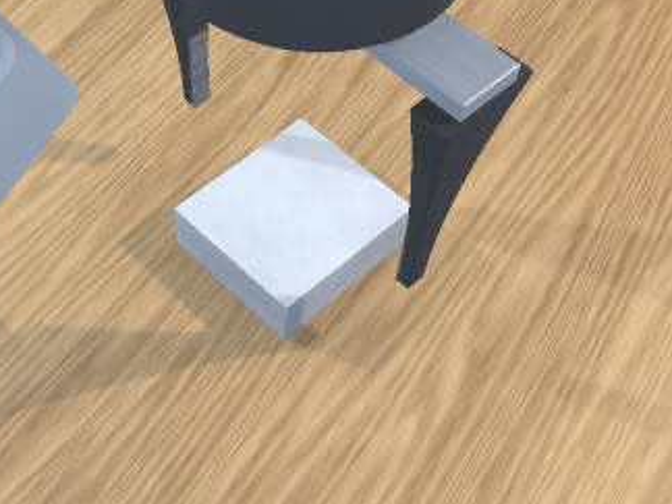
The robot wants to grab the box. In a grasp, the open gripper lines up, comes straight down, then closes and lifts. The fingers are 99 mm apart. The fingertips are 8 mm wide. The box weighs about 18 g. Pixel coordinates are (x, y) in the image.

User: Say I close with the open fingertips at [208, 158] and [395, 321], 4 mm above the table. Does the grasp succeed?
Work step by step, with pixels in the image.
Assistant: Way in: clear.
The fingers overlap it by 16 mm from their tips.
Width at the pads: 56 mm
Once gripped, the pads press on it head-on.
Weight: about 18 g
Center of mass: [293, 225], 1 mm horizontally from the middle of where it's gripped
The pads can hold that.
Answer: Yes.
